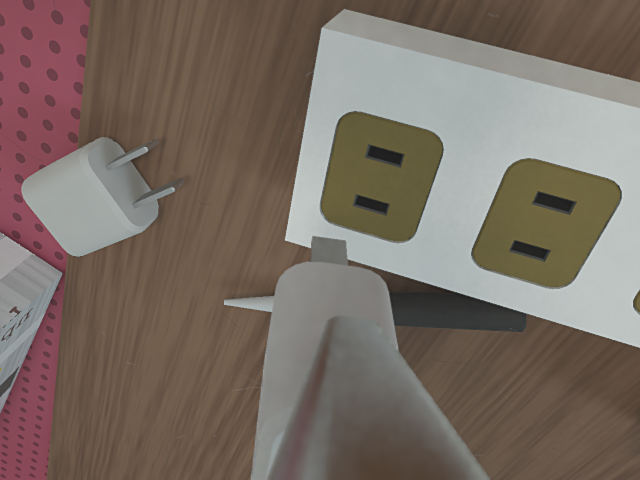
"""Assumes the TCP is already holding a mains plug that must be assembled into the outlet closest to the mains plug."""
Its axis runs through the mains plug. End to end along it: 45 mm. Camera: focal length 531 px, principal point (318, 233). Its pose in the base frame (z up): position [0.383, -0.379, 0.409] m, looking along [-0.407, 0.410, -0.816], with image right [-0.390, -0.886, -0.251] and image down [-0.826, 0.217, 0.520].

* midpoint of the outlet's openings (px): (377, 181)
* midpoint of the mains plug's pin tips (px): (322, 267)
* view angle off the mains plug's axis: 37 degrees
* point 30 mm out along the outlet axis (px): (350, 256)
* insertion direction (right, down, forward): [0.25, -0.52, 0.82]
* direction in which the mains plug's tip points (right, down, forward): [0.00, -0.55, 0.83]
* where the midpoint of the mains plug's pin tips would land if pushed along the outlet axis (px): (350, 202)
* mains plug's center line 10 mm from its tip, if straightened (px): (308, 299)
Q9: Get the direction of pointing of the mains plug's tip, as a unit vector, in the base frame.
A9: [0.12, 0.22, -0.97]
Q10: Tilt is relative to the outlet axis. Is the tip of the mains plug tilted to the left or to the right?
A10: The tip is tilted to the left.
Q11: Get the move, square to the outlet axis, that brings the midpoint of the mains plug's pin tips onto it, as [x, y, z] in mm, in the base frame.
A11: [3.3, -8.0, 0.0]
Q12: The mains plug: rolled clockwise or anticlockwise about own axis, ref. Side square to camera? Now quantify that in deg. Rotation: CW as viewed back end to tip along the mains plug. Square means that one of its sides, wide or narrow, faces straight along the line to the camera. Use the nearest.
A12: 10 degrees clockwise
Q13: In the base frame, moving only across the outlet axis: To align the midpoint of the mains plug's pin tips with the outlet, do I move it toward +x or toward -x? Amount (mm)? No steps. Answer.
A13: 3.3 mm +x
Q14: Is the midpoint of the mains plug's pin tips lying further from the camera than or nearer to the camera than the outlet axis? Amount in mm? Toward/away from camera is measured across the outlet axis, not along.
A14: 7.7 mm further
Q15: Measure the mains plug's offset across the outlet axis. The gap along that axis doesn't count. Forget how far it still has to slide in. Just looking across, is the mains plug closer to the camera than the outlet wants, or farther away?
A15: farther away
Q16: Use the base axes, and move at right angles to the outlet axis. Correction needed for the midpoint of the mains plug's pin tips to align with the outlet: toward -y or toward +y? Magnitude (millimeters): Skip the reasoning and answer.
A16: 8.0 mm -y
